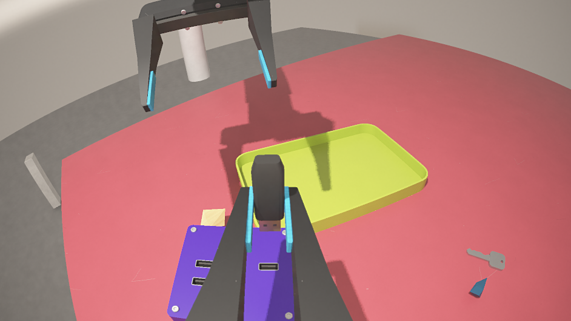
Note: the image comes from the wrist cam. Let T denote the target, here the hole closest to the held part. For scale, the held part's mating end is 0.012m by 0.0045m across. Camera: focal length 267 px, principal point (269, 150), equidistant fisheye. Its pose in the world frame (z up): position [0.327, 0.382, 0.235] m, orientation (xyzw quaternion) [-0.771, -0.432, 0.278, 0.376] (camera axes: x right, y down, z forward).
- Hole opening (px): (268, 266)
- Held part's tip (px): (270, 228)
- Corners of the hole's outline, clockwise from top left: (259, 263), (277, 263), (278, 269), (259, 269)
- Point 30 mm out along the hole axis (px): (268, 241)
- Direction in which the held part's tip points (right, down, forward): [0.03, 0.82, 0.57]
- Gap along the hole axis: 41 mm
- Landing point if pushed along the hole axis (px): (269, 265)
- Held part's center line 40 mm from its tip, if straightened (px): (271, 174)

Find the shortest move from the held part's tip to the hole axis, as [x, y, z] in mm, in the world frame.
[0.3, -0.9, 0.1]

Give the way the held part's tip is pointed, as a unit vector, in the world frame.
[-0.04, -0.06, -1.00]

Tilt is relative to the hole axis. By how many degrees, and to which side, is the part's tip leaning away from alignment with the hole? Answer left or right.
2 degrees, right

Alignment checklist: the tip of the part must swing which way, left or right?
left

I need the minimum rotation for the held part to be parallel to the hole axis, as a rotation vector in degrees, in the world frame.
[-2, 1, 0]

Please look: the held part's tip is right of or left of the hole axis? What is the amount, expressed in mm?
Right, 1 mm
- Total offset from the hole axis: 1 mm
